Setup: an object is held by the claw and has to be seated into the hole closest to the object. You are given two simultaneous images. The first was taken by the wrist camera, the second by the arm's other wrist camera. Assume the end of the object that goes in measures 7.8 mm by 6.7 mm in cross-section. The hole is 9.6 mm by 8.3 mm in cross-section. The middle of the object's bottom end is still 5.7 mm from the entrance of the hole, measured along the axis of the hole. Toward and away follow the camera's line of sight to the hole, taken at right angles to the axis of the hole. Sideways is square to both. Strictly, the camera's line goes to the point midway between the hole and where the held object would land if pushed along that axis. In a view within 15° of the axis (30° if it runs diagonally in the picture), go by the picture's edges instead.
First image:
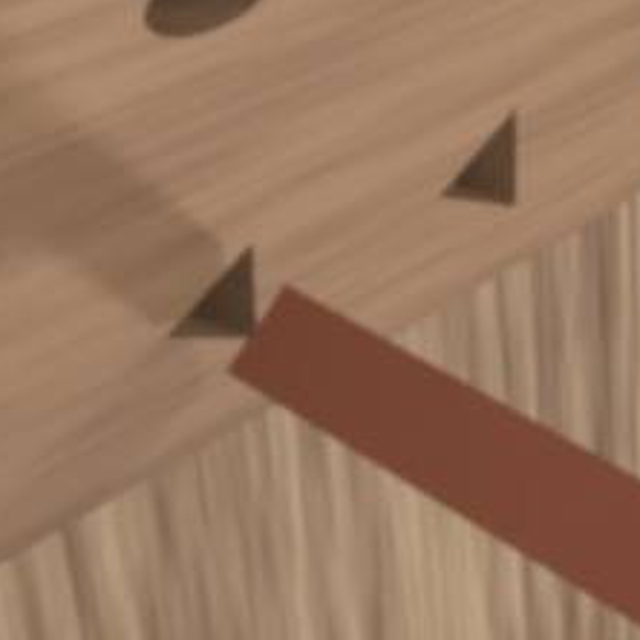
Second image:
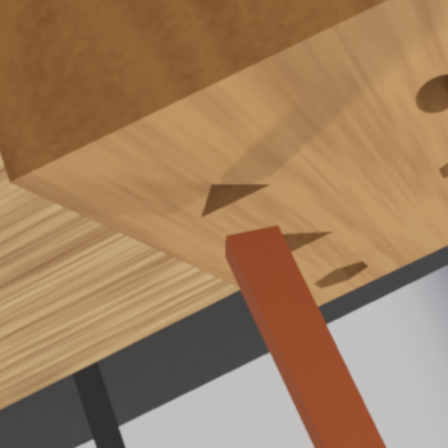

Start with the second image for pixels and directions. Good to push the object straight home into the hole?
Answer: Not yet. Tilt the object's rear end 3.7° left, pivoting on its tip. Turn it 8.7° clockwise, as seen from its rear end. Then guide it straight in.
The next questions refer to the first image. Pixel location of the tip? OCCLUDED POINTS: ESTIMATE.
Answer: (271, 337)
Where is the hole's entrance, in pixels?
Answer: (226, 306)
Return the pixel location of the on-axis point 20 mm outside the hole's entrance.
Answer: (384, 418)
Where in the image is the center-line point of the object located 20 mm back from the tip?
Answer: (444, 438)
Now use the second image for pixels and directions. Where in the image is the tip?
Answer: (243, 239)
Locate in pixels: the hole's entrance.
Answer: (228, 195)
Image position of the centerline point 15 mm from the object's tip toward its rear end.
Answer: (296, 352)
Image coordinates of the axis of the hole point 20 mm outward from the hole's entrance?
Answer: (288, 348)
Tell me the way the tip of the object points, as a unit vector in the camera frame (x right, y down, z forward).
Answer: [-0.46, -0.85, 0.26]
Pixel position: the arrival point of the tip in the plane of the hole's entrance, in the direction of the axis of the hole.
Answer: (226, 197)
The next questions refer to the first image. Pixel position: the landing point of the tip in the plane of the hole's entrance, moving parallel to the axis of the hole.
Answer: (229, 307)
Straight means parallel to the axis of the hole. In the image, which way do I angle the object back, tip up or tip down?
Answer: Tip up
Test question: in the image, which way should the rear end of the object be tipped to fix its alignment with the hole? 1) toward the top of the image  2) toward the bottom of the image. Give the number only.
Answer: 2
